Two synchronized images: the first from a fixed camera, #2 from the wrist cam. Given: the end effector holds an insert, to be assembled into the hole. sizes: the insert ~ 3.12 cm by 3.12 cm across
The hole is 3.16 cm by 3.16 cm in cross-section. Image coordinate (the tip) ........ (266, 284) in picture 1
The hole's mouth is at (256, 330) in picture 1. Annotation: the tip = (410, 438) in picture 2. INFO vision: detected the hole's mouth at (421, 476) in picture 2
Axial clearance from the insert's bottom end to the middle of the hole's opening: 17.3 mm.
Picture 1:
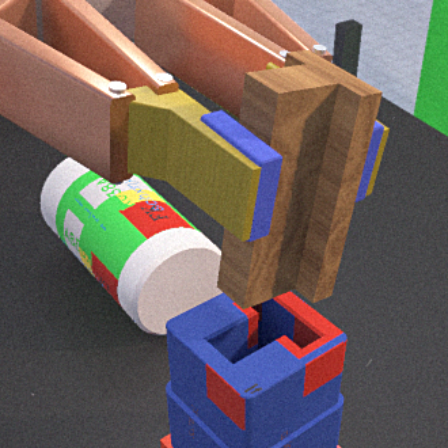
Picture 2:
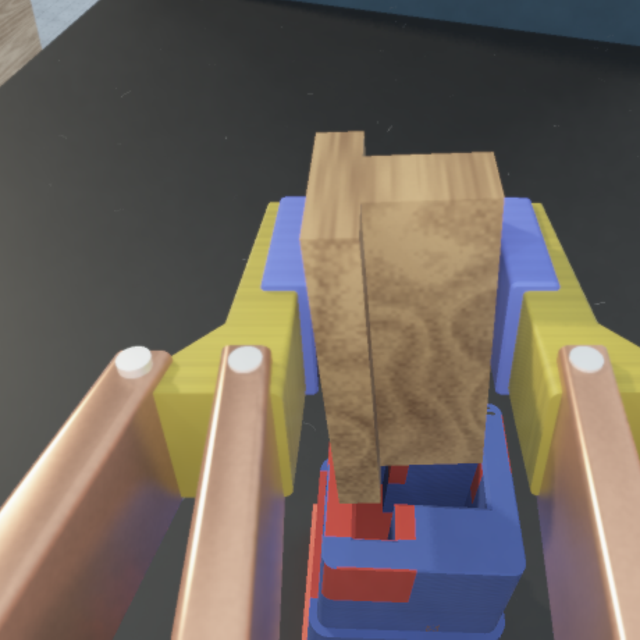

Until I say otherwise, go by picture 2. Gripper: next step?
Swing the insert's top 8 deg right, pivoting on its tip. Move the insert 4.4 mm right and 2.2 mm farther from the camera. Then guide it straight in.
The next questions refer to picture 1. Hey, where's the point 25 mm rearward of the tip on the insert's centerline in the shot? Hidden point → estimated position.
(278, 220)
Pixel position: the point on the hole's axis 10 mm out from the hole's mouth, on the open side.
(257, 308)
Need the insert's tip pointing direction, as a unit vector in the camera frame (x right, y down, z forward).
[-0.20, 0.77, 0.61]
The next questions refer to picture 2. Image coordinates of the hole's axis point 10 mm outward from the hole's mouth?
(427, 453)
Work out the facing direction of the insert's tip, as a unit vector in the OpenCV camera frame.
[0.03, 0.79, 0.61]
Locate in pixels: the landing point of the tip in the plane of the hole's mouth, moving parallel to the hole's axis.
(402, 479)
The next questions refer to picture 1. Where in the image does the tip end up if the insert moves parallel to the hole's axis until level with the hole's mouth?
(265, 322)
